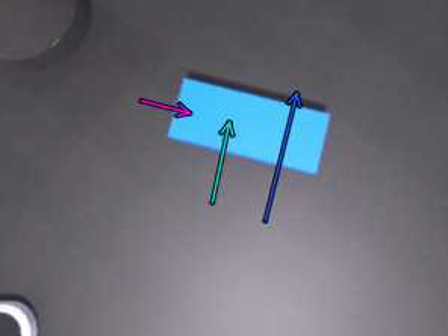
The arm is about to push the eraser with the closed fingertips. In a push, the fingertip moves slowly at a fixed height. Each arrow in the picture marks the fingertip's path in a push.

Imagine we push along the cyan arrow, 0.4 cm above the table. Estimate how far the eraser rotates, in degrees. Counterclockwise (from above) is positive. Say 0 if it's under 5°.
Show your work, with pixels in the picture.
The push goes from (212, 203) to (229, 122).
In the picture, it goes mostly up.
The center of mass is at (249, 127).
The push's line passes left of the center of mass.
Pushing up, left of the center of mass, turns it clockwise.
Answer: -24
